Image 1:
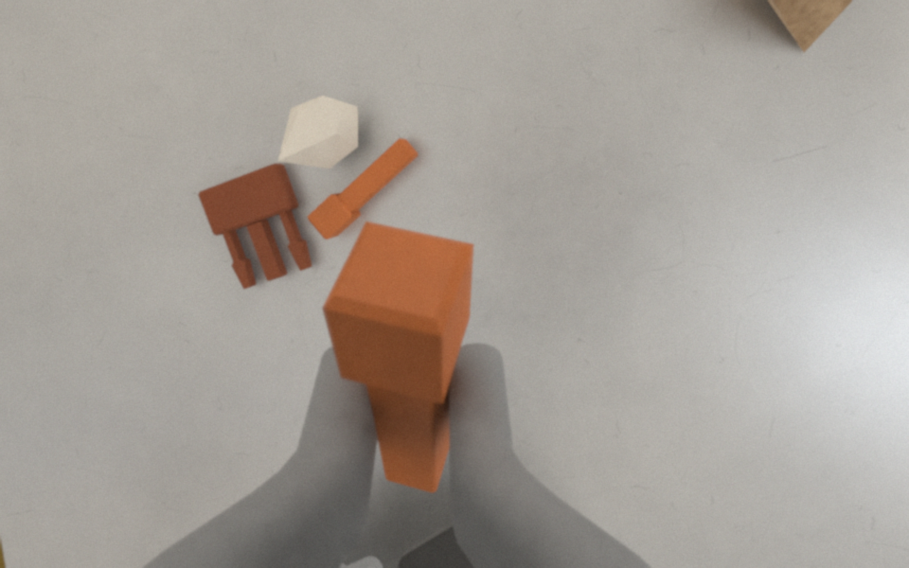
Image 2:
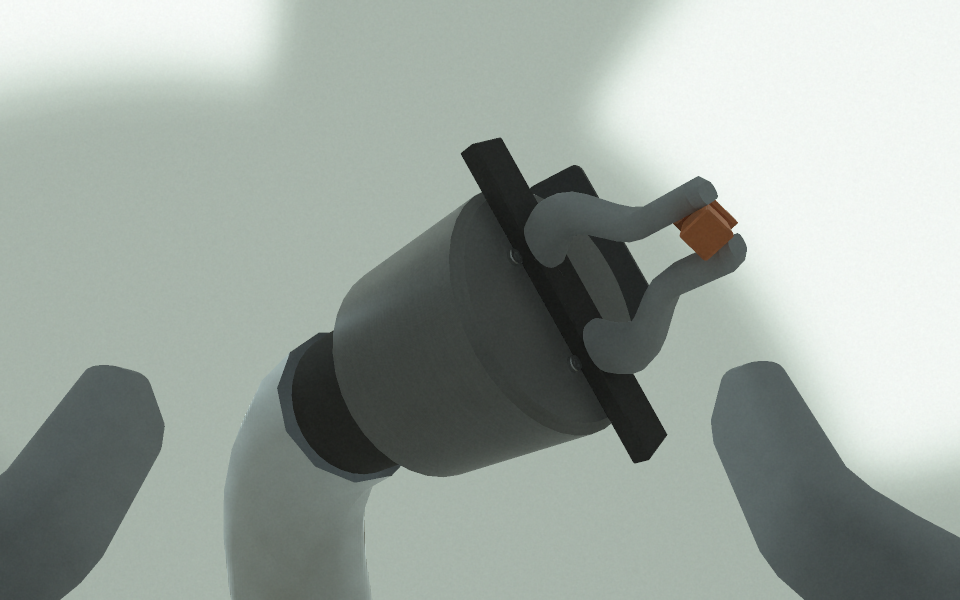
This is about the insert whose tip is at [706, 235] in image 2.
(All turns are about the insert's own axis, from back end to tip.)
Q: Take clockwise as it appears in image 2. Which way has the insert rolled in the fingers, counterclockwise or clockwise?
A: Counterclockwise

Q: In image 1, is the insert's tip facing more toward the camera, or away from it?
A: Away

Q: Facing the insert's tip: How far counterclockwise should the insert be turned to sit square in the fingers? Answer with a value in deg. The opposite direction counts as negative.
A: -16
